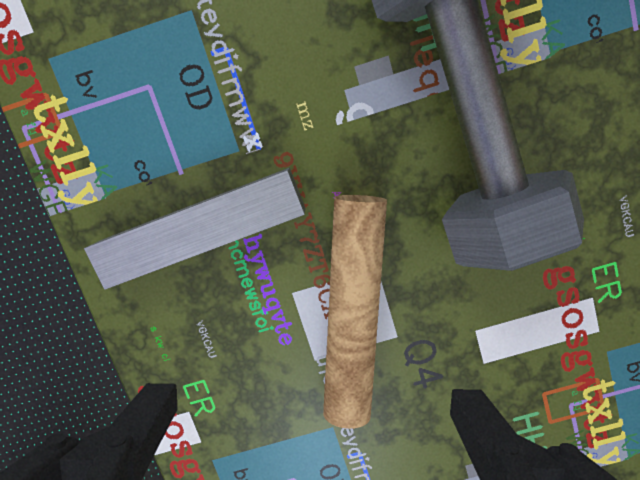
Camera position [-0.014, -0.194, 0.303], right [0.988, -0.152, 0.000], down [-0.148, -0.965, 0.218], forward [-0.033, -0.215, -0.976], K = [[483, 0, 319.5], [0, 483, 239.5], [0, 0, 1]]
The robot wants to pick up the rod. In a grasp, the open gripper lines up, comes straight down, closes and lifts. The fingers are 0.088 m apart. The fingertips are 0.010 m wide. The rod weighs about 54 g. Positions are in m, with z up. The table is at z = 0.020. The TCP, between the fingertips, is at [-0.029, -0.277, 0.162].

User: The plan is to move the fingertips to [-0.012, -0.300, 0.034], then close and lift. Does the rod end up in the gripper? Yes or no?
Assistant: Yes

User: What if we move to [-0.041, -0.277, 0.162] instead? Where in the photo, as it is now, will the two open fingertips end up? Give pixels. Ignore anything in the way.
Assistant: [140, 402] and [414, 407]

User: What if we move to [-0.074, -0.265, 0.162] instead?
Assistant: [31, 384] and [307, 389]

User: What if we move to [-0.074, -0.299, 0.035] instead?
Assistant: [171, 325] and [320, 328]
